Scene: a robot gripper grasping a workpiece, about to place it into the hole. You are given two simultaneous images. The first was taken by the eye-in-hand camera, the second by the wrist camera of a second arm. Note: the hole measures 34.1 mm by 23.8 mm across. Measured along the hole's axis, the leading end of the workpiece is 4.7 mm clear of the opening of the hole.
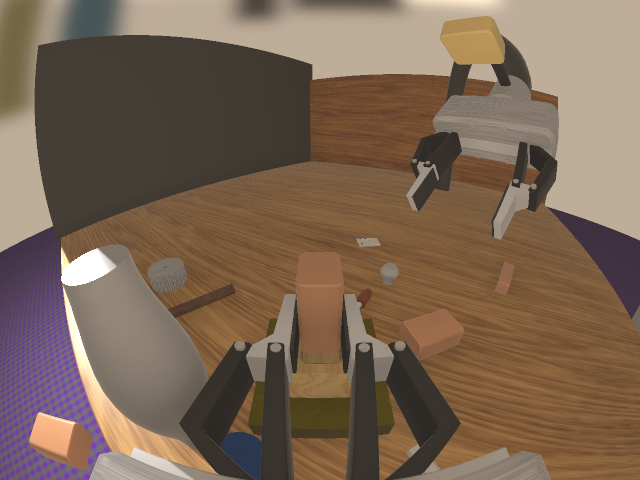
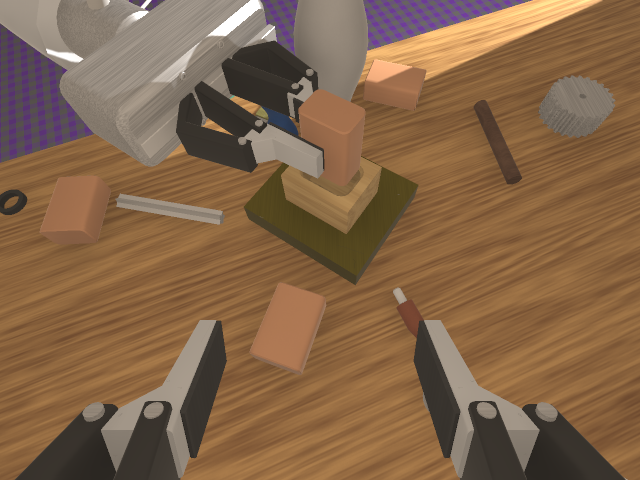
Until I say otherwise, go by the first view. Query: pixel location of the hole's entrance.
(321, 338)
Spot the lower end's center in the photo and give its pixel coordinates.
(320, 333)
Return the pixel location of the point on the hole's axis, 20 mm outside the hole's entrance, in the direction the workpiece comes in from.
(321, 314)
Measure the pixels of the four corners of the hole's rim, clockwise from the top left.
(302, 319), (339, 319), (343, 360), (299, 360)
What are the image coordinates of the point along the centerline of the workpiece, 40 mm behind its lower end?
(319, 277)
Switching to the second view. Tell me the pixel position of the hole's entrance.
(331, 171)
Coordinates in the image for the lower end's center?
(331, 165)
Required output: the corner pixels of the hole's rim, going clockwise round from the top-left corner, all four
(319, 147), (363, 170), (343, 196), (299, 172)
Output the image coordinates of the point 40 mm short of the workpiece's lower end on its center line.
(331, 118)
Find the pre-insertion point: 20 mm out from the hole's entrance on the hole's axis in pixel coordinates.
(331, 150)
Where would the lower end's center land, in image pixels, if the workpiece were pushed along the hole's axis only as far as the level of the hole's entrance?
(331, 170)
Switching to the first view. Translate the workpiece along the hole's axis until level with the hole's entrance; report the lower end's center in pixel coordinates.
(320, 338)
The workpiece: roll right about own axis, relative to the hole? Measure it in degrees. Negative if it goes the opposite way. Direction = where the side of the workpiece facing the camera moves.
0
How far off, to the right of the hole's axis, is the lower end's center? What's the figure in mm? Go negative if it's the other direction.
-0.7
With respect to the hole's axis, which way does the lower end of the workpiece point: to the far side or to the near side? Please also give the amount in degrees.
0°
